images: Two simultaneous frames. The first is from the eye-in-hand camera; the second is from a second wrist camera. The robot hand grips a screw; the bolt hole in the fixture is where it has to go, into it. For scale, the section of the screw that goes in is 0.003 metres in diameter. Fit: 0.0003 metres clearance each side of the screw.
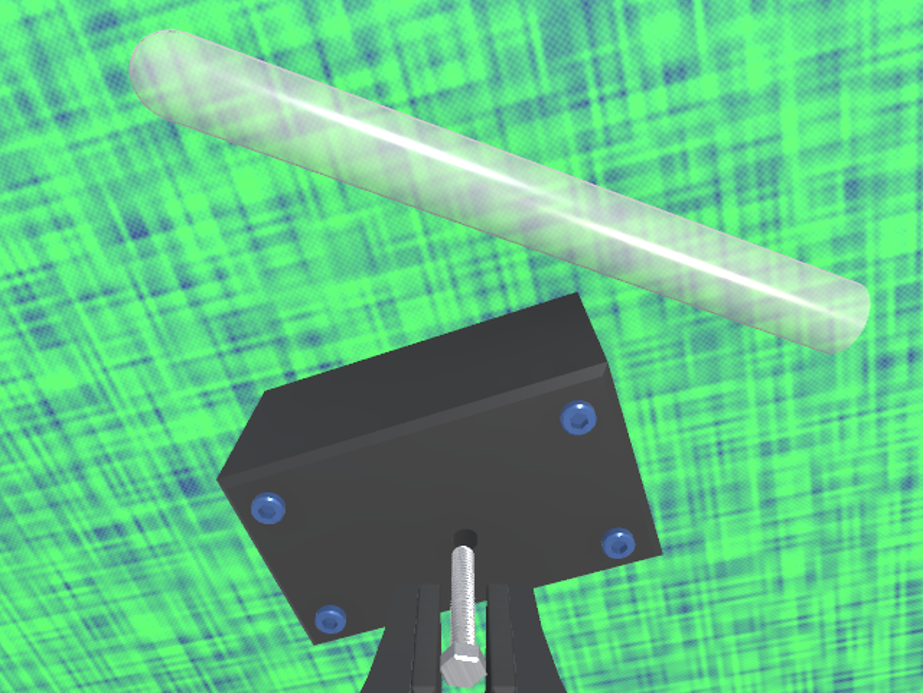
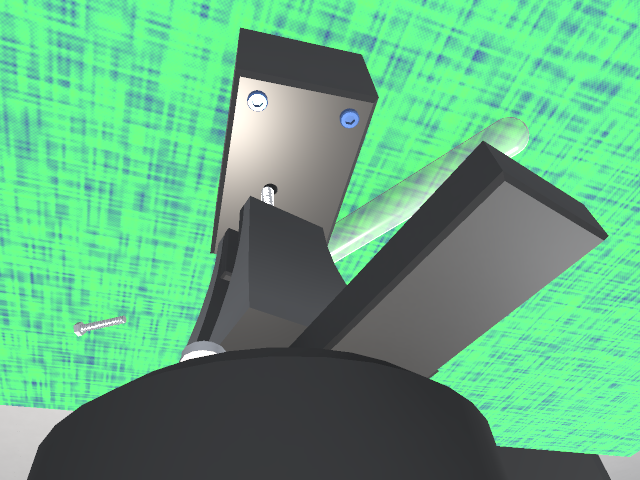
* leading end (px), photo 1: (462, 554)
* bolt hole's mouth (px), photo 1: (465, 539)
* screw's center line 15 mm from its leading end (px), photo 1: (462, 642)
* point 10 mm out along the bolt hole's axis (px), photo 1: (465, 593)
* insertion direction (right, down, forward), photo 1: [0.00, -0.41, 0.91]
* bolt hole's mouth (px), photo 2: (270, 189)
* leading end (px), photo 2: (267, 191)
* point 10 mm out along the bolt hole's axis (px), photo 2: (270, 214)
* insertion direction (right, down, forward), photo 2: [-0.09, -0.66, 0.74]
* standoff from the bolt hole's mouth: 1.7 mm
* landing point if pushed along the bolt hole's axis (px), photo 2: (267, 187)
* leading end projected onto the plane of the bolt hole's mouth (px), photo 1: (462, 545)
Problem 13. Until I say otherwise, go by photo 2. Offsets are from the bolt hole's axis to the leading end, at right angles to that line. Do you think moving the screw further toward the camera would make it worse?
Yes
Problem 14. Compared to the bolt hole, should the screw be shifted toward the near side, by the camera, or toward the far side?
Toward the far side, 0.8 mm.
